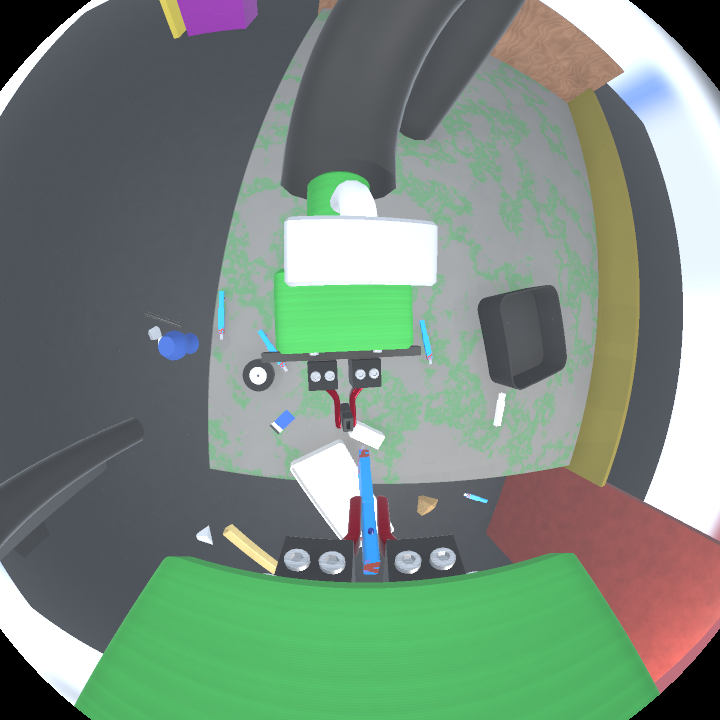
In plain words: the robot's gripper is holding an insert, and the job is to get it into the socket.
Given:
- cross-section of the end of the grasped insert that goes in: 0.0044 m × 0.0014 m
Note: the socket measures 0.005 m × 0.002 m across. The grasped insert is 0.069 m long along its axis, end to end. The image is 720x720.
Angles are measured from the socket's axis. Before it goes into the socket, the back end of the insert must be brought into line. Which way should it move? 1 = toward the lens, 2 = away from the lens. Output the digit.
2
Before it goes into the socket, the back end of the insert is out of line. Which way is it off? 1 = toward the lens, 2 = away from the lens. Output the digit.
1
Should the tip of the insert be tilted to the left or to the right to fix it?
The tip should be tilted to the left.
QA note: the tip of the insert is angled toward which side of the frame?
Right
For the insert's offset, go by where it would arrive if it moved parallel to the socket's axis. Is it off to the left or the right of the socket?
right
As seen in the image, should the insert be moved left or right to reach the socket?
Left
